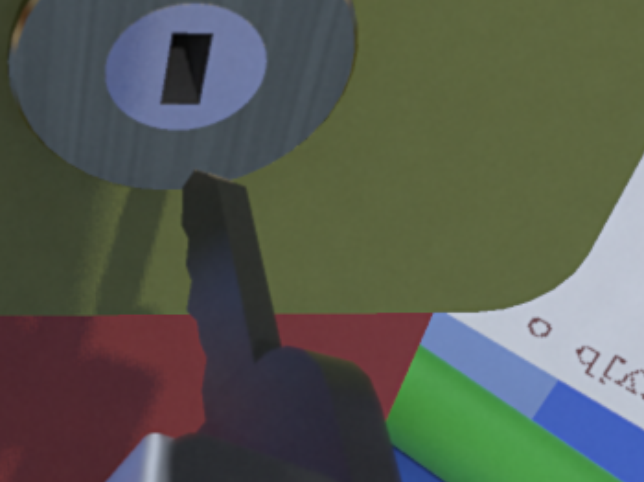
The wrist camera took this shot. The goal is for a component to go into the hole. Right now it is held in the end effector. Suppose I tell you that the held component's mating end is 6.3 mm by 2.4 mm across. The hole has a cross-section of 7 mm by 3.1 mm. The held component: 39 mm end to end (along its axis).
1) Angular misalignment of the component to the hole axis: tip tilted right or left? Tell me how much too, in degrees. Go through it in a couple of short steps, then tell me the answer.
Tip at [203, 182]
20 mm back along its center line: [247, 408]
If it were straight, that would be at [245, 414]
The difference has a component of 2.7 px right
At about 16.22 px/mm, that's 2.7 / 16.22 = 0.2 mm
Its rear end leans asin(0.2 / 20) = 1° that way, so its tip points left
So: 1° left
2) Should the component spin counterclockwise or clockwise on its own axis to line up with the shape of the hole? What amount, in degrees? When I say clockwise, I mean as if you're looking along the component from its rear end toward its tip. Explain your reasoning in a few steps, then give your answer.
Across its tip, its midline runs from [188, 178] to [217, 187]
Matched to the hole, that would run from [186, 182] to [219, 183]
So it's rolled about 21° clockwise
So: 21° counterclockwise
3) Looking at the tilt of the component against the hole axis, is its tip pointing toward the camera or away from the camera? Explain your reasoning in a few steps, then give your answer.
If it were straight, the component would be seen about 46° from end-on
It's seen about 44° from end-on
Its rear end leans 46 - 44 = 2° toward the camera, so its tip points away from the camera
So: Away
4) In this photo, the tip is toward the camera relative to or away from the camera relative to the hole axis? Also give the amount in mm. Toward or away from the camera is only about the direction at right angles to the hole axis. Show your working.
Tip at [203, 182], hole at [186, 69]
Gap along the axis ≈ 11.9 mm
Pushed straight in, it lands at [182, 70]
Its miss has a component of 0.2 px away from the camera
Scale that way ≈ 10.11 px/mm
Offset = 0.2 / 10.11 = 0.0 mm
So: 0.0 mm
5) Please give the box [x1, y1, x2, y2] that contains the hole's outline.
[159, 31, 213, 104]
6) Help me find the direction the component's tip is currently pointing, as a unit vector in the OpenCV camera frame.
[-0.13, -0.77, 0.62]
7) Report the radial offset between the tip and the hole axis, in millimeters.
0.3
